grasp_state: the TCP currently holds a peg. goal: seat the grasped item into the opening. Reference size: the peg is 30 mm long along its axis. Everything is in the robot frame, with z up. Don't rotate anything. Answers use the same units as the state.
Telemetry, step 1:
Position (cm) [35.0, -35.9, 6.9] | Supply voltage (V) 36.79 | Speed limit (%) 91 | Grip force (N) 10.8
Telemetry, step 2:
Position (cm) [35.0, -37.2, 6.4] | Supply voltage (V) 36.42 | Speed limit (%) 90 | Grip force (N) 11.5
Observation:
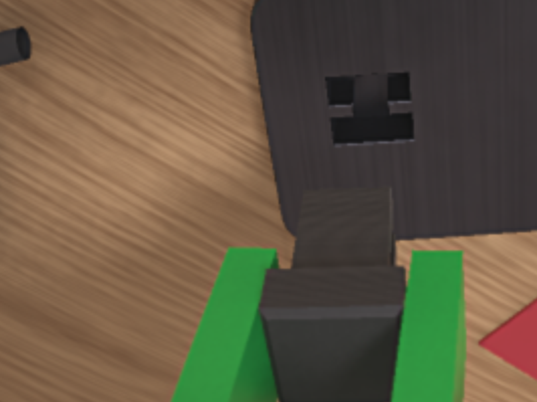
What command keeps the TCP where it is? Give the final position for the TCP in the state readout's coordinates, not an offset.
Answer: [35.0, -37.2, 6.4]
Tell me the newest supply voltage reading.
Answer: 36.42 V
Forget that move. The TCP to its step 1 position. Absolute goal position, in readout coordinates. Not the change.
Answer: [35.0, -35.9, 6.9]
